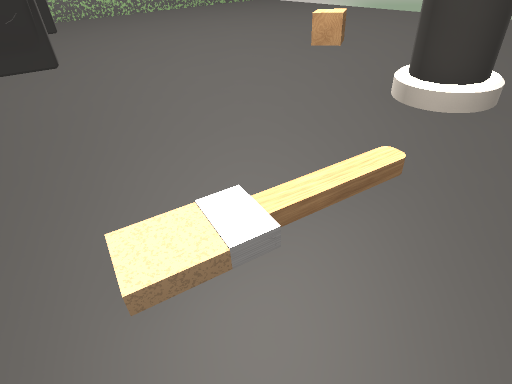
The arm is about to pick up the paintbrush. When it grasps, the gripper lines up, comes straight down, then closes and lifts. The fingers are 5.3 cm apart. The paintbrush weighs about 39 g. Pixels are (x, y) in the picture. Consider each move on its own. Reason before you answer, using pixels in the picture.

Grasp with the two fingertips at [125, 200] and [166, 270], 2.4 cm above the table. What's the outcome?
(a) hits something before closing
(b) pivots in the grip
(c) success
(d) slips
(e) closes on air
Way in: clear.
Between the pads: nothing. They close 1.2 cm short of it.
Answer: e

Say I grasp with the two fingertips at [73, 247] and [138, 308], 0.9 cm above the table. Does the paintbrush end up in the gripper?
Way in: clear.
The fingers overlap it by 0.3 cm from their tips.
They only catch its edge, so the first finger pushes it aside.
Answer: No
